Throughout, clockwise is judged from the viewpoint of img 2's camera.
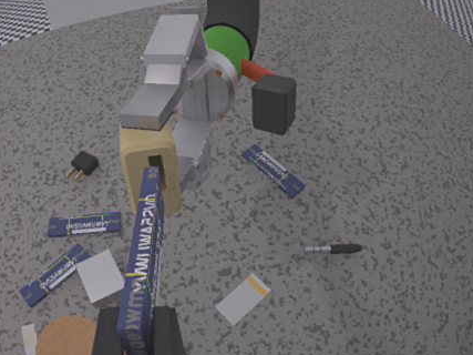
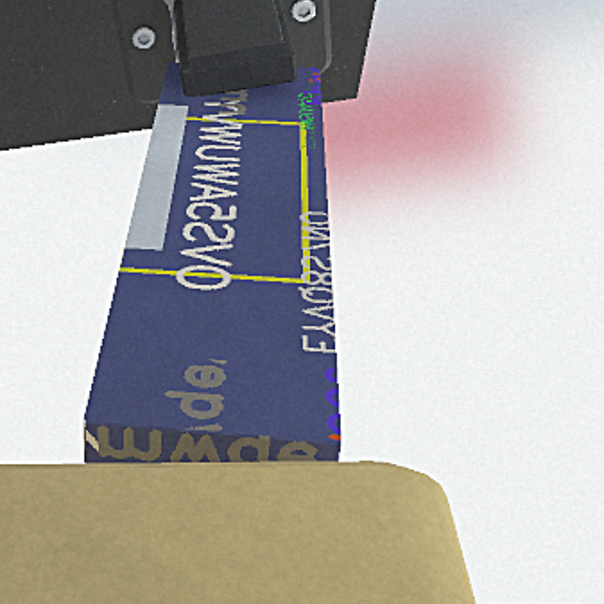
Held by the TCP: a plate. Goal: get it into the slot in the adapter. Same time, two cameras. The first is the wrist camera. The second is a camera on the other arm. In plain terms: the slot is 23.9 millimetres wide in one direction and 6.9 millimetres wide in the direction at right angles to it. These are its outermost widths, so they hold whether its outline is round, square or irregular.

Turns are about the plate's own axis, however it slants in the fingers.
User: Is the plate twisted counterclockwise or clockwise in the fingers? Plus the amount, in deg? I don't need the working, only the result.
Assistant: clockwise, 9 degrees
